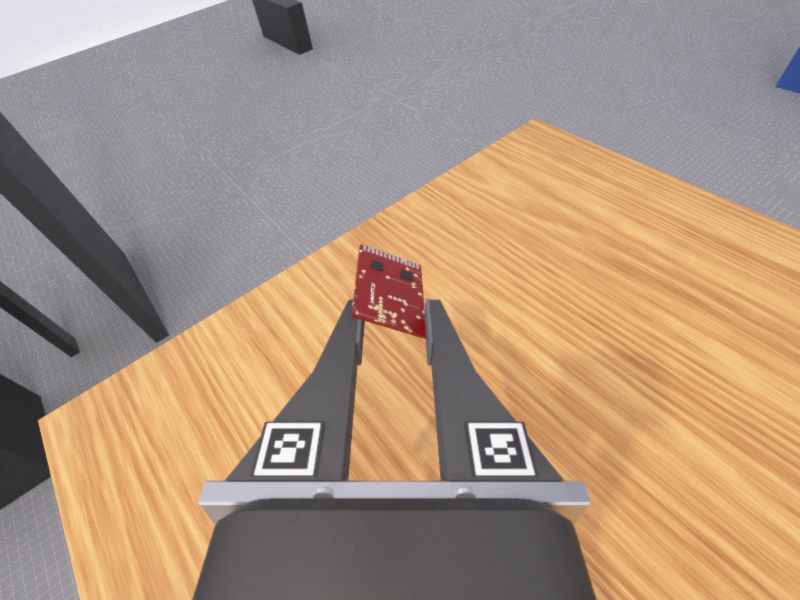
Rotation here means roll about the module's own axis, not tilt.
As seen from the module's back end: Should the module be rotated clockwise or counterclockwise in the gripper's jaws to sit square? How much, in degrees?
23.1° counterclockwise

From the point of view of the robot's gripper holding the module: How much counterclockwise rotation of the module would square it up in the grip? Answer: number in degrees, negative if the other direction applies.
+23.1

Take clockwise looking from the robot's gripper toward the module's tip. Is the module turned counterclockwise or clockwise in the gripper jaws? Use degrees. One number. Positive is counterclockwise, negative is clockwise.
-23.1

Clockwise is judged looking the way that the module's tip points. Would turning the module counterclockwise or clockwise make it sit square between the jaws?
Counterclockwise
